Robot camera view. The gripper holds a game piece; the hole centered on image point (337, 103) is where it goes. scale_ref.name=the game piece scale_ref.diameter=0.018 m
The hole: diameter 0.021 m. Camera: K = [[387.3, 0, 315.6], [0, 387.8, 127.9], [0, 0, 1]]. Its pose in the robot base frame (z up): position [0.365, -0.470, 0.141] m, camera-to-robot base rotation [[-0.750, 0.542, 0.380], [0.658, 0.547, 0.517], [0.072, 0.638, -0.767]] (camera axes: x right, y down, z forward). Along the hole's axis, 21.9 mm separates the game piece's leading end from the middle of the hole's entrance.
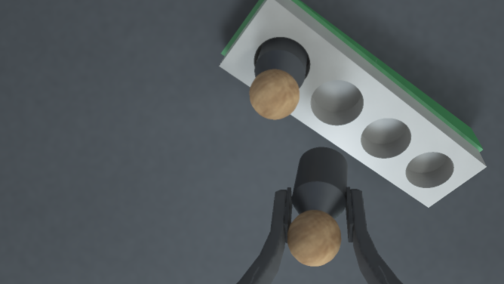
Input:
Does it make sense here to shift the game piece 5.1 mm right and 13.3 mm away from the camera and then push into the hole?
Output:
Not yet. That move goes the wrong way. Tilt the game piece's back end 4 deg right, pivoting on its leading end. Shift the game piece 5.1 mm right and 13.3 mm toward the camera. Then slide it straight in.
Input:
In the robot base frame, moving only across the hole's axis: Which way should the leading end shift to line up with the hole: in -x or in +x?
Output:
-x
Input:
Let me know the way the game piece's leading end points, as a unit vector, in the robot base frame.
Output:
[-0.07, 0.17, -0.98]
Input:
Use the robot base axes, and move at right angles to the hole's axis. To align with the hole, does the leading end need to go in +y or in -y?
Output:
-y
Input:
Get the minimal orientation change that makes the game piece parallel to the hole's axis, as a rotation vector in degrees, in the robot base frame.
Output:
[-2, -3, 0]
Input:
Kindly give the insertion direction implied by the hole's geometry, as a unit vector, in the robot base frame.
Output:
[-0.02, 0.13, -0.99]
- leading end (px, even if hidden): (323, 165)
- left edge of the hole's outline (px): (310, 103)
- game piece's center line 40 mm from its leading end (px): (311, 256)
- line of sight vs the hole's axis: 31 deg
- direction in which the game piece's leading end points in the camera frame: [0.10, -0.57, 0.82]
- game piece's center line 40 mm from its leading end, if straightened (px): (320, 257)
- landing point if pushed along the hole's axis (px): (324, 131)
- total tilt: 4 deg
